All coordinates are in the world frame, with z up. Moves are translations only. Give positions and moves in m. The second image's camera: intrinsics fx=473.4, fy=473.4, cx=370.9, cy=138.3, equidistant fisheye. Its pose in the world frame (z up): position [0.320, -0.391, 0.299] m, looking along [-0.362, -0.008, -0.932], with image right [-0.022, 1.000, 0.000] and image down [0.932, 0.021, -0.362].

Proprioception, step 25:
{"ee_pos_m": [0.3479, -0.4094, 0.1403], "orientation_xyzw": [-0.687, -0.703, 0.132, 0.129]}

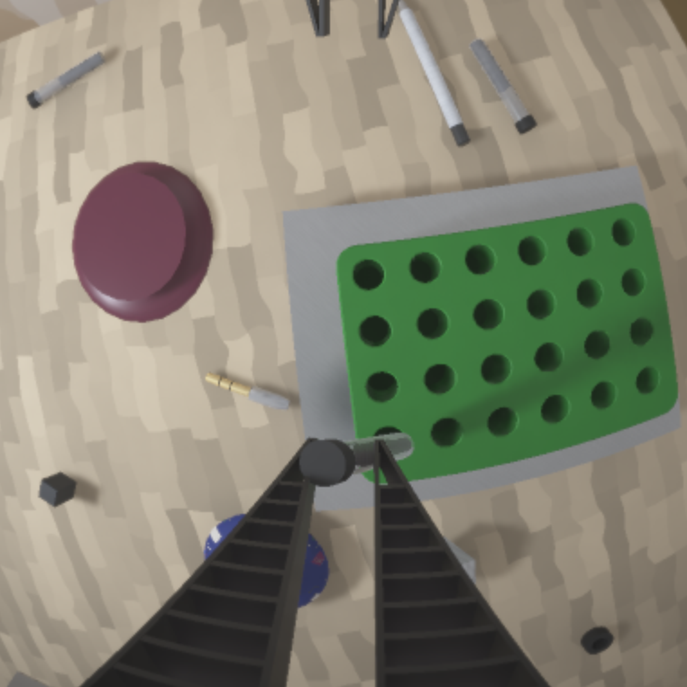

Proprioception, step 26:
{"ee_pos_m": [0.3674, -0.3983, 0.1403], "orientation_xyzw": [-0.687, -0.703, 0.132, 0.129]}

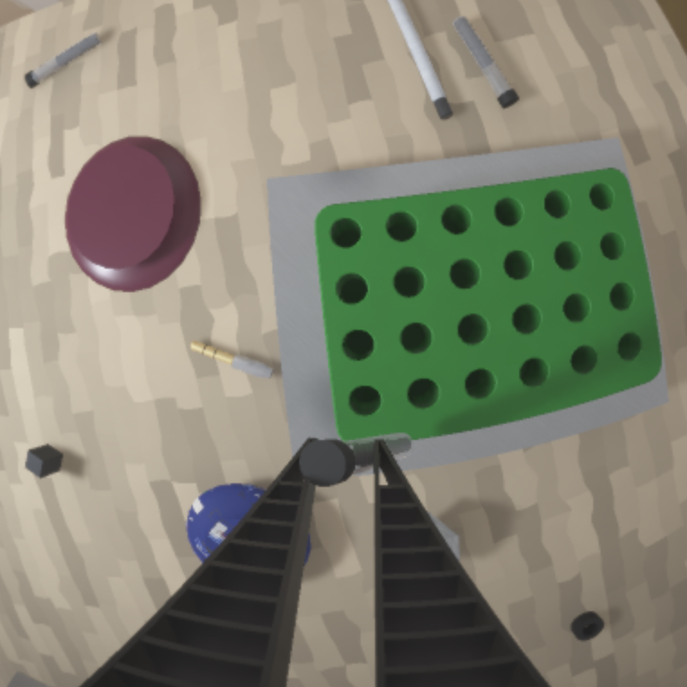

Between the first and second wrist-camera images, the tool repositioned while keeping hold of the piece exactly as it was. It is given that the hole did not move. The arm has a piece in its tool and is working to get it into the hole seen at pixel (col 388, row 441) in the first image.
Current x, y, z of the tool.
[0.3674, -0.3983, 0.1403]
